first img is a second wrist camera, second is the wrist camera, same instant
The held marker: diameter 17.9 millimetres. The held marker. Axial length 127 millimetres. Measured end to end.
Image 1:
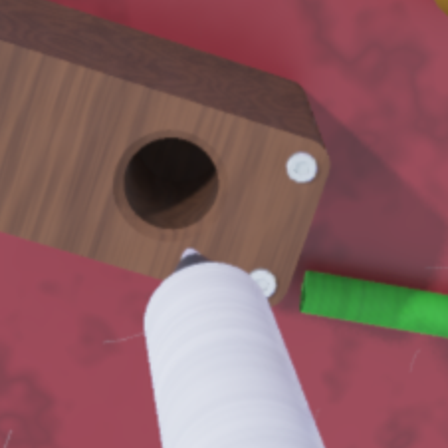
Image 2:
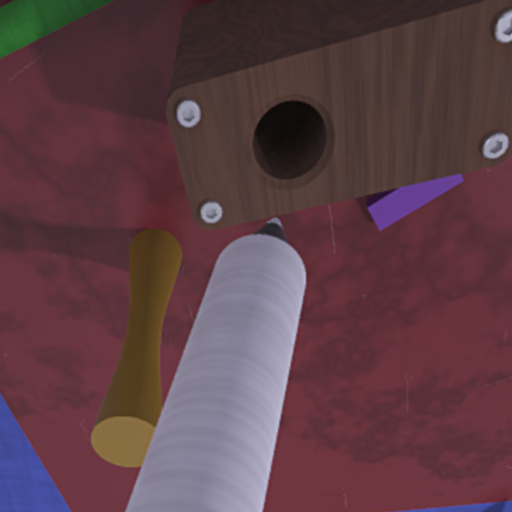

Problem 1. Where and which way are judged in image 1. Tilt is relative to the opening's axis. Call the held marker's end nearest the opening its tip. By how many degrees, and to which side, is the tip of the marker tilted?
9° to the left
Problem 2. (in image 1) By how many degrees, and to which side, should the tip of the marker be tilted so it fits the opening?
9° to the right
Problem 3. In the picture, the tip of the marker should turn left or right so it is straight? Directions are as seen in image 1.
right
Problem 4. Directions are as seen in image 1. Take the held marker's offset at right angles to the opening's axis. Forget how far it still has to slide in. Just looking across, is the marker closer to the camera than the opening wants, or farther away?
farther away
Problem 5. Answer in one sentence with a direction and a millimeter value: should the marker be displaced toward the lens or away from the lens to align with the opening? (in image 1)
It should be displaced 0.7 mm toward the lens.
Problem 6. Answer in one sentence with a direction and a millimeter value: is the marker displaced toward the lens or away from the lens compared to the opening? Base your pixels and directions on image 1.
It is displaced 0.7 mm away from the lens.
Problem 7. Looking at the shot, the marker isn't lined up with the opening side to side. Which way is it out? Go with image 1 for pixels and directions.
Right
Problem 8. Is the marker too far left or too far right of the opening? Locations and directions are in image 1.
right
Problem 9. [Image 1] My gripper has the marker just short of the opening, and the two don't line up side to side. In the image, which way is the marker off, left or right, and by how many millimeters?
Right, 5.0 mm
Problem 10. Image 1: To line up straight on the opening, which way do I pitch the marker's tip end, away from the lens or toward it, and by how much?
Away from the lens, 4°
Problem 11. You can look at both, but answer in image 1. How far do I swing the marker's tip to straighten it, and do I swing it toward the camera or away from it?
4°, away from the camera
